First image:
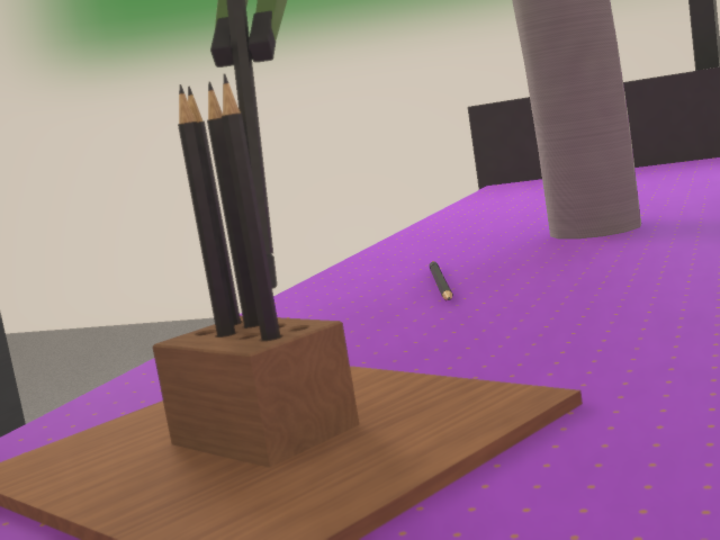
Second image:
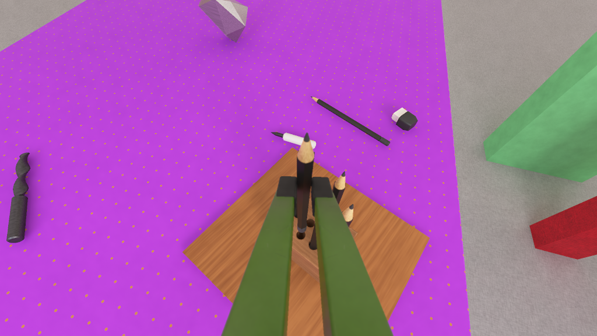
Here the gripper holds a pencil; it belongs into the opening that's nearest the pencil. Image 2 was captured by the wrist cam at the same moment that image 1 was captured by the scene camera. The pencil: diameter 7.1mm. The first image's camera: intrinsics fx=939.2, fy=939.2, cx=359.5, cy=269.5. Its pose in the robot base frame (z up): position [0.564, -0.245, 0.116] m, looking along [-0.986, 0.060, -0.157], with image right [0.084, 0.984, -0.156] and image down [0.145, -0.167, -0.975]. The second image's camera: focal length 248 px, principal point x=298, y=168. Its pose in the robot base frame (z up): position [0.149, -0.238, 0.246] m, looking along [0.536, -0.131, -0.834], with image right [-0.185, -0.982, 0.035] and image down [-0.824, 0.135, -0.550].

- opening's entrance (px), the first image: x=275, y=326
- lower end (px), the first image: x=268, y=289
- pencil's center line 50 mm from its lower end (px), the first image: x=253, y=156
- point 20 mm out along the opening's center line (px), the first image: x=266, y=275
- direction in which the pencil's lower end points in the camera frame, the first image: [0.11, 0.99, 0.04]
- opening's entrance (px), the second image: x=301, y=234
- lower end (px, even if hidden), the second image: x=301, y=228
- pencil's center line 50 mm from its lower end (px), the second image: x=302, y=209
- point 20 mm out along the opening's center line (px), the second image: x=302, y=225
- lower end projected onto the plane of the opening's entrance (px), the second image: x=301, y=234
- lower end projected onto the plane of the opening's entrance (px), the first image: x=275, y=326

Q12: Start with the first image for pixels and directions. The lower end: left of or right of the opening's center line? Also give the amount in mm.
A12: 0.0 mm

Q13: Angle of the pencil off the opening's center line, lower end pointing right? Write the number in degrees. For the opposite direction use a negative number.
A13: -4

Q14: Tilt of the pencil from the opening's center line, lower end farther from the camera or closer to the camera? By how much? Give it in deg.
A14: closer, 7°

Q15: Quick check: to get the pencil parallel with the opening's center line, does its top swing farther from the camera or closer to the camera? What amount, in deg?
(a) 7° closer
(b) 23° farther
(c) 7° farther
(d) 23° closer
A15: a

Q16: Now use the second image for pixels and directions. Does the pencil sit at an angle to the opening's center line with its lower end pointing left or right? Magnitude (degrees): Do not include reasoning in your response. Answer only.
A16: right, 1°

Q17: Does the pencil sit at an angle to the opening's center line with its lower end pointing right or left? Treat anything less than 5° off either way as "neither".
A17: neither
